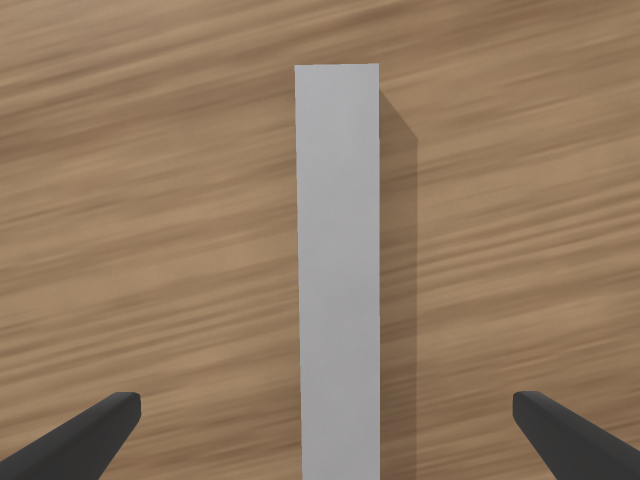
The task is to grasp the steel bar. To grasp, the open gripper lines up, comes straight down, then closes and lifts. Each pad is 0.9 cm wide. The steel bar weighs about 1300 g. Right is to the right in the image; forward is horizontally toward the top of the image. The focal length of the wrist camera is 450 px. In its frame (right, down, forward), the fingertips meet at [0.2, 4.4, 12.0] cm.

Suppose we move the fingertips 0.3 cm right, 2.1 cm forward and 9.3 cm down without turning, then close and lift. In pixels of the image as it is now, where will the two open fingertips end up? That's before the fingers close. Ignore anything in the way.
[226, 273] and [438, 272]

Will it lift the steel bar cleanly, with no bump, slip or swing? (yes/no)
yes

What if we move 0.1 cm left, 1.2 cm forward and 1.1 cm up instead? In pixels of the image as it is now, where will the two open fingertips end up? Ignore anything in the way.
[115, 378] and [529, 377]

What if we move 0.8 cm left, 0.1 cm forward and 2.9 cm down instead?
[152, 362] and [452, 362]

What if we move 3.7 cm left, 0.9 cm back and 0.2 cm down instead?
[10, 433] and [370, 433]

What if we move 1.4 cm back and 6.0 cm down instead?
[202, 370] and [448, 370]
